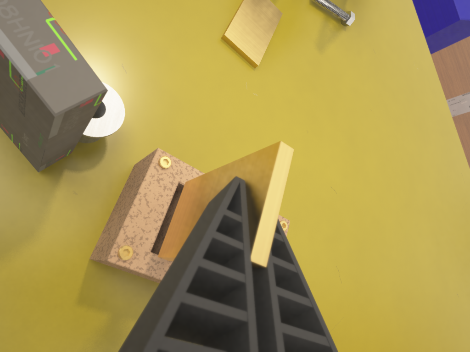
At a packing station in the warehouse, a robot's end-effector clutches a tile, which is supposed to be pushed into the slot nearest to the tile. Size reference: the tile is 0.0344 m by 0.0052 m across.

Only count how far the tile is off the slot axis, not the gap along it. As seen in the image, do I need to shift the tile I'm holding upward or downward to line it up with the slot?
upward
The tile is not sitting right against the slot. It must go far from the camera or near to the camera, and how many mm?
Far from the camera, by 2.1 mm.
